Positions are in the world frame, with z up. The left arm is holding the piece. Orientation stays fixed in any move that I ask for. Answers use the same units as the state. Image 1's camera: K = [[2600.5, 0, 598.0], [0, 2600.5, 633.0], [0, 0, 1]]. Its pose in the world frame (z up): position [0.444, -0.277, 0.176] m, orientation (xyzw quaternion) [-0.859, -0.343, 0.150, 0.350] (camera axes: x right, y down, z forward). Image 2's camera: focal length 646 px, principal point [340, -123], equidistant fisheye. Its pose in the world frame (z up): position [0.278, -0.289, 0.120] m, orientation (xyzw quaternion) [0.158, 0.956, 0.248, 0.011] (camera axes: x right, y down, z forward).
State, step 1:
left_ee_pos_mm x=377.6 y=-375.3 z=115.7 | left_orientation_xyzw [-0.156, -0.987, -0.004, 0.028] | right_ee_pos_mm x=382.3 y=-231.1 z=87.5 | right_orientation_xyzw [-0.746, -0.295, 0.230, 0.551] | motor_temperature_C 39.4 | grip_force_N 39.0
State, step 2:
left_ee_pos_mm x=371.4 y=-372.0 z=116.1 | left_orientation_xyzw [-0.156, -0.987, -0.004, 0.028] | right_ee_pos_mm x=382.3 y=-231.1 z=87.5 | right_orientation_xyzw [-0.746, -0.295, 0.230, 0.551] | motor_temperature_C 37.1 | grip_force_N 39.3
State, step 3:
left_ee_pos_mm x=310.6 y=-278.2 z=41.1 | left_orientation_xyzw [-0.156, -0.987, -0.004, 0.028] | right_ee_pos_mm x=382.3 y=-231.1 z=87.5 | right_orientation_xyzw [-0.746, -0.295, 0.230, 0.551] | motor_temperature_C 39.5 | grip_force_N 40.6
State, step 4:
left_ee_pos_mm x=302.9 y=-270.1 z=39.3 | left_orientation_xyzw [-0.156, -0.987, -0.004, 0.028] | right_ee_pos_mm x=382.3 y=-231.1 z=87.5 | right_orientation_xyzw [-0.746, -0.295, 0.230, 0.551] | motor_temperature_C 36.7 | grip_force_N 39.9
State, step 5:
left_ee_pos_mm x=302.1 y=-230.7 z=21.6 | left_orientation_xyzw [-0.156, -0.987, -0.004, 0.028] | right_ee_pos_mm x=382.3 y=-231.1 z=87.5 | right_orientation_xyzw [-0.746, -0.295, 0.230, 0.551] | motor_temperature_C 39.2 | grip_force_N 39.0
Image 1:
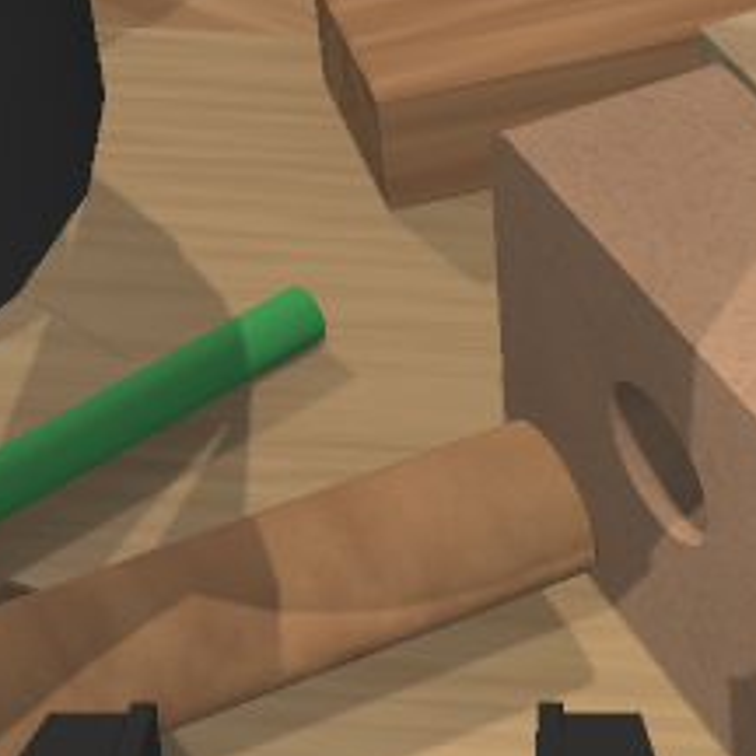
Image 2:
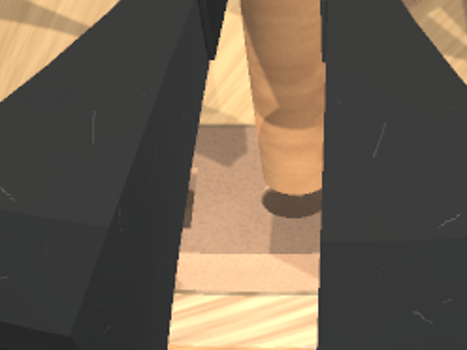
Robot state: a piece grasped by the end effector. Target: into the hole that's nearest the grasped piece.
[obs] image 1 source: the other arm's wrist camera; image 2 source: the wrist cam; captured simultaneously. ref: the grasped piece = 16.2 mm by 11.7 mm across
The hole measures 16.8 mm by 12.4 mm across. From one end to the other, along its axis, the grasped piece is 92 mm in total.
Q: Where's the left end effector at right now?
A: x=302.1 y=-230.7 z=21.6
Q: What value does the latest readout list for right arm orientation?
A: [-0.746, -0.295, 0.230, 0.551]
